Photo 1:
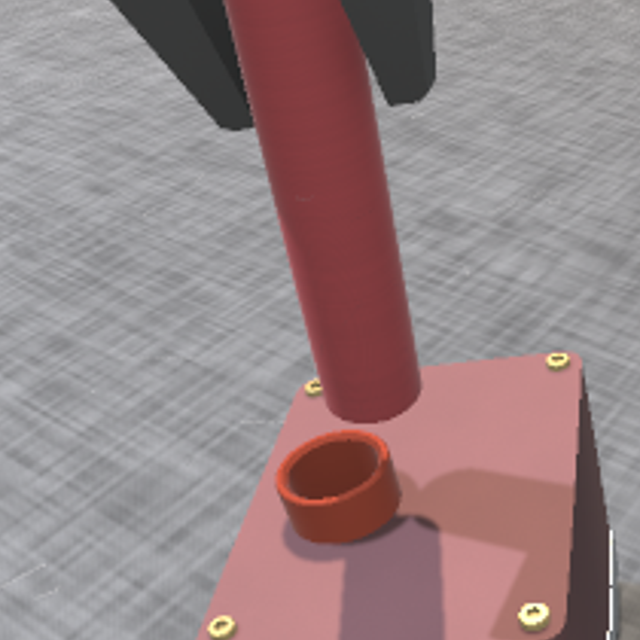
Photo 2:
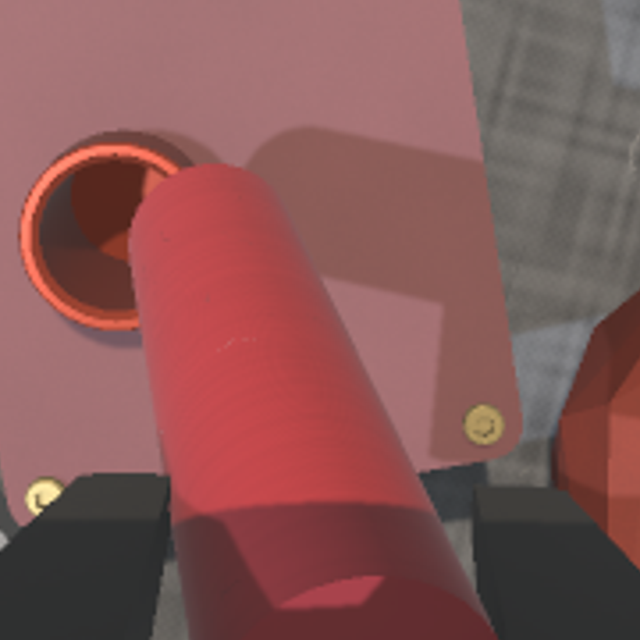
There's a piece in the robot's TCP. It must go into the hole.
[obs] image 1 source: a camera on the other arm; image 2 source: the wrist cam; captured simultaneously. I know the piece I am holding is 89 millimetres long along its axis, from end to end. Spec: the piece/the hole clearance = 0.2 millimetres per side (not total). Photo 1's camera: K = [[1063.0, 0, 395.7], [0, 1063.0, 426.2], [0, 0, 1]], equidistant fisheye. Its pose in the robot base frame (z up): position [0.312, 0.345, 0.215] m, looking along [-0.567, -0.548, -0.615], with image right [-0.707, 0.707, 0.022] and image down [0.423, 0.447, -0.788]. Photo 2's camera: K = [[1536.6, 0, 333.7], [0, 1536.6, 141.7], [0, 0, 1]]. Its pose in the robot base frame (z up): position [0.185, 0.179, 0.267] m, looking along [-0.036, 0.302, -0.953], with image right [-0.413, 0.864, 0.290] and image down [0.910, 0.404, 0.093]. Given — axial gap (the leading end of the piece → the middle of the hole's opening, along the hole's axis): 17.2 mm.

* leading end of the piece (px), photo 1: [372, 388]
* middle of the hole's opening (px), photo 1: [331, 465]
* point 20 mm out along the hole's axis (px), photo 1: [303, 386]
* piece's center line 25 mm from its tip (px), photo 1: [351, 287]
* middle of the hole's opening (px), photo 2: [115, 238]
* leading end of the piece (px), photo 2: [212, 243]
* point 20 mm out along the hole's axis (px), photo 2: [95, 273]
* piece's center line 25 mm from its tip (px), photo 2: [237, 324]
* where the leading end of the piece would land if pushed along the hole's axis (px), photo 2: [218, 215]
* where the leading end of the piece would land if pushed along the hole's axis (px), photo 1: [394, 457]

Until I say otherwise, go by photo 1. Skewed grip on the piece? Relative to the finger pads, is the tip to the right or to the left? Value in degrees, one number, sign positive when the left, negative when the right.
11

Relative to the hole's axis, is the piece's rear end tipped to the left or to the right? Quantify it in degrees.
3° right

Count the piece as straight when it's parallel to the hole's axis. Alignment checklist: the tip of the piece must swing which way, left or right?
right

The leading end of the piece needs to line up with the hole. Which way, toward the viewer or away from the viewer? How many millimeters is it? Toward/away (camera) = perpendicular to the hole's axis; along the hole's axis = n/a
5 mm away

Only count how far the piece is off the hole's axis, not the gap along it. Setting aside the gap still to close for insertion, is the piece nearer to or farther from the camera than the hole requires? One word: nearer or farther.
nearer

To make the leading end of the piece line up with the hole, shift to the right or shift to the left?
left

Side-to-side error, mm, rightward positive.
13 mm

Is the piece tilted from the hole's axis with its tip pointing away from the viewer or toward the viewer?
away

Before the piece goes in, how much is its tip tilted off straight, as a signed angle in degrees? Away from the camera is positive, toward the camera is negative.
+11°

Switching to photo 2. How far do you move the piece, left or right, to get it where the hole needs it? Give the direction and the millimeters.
13 mm left

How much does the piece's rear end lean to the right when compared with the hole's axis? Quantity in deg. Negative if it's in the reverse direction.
9

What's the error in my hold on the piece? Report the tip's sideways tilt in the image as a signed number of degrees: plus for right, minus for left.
-9°
